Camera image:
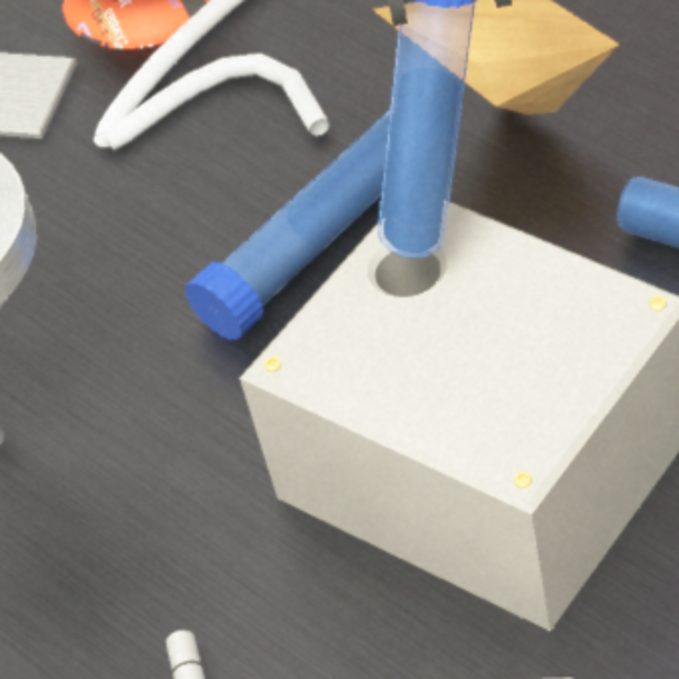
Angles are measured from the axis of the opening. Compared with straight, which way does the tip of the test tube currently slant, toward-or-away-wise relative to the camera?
Toward the camera
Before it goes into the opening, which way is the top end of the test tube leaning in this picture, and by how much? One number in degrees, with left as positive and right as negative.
-14°
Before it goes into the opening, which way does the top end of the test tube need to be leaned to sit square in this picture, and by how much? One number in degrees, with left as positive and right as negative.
14°
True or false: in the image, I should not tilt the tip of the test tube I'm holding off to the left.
True
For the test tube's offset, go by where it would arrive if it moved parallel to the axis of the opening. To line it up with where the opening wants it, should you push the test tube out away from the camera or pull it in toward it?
Push out
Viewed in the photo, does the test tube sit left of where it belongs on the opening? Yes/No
No
